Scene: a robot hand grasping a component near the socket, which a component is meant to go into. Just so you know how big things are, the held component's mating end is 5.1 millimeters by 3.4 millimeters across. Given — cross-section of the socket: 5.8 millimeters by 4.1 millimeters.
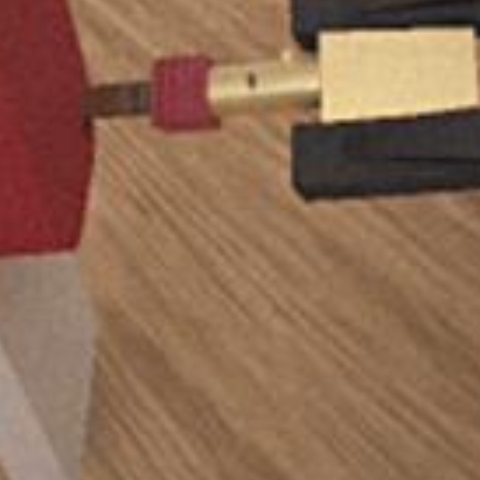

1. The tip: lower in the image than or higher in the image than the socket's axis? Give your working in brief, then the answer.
Tip at (83, 103), socket at (86, 123)
Gap along the axis ≈ 1.4 mm
Pushed straight in, it lands at (75, 104)
Its miss has a component of 19.8 px toward the top of the picture
Scale that way ≈ 5.86 px/mm
Offset = 19.8 / 5.86 = 3.4 mm
Answer: higher
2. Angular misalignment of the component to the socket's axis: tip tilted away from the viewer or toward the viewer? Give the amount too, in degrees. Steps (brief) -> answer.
If it were straight, the component would be seen about 76° from end-on
It's seen about 67° from end-on
Its back end leans 76 - 67 = 9° toward the viewer, so its tip points away from the viewer
Answer: away, 9 deg
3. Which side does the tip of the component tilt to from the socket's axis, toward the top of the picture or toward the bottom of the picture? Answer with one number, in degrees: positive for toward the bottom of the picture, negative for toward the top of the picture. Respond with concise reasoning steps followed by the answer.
Tip at (83, 103)
50 mm back along its center line: (379, 78)
If it were straight, that would be at (380, 67)
The difference has a component of 10.5 px toward the bottom of the picture
At about 6.22 px/mm, that's 10.5 / 6.22 = 1.7 mm
Its back end leans asin(1.7 / 50) = 2° that way, so its tip points toward the top of the picture
Answer: -2
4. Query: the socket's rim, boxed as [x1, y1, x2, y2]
[81, 103, 90, 142]
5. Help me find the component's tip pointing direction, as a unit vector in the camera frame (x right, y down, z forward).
[-0.98, 0.09, 0.17]
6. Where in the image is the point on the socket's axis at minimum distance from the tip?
(93, 122)
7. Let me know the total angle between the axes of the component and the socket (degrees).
10 deg
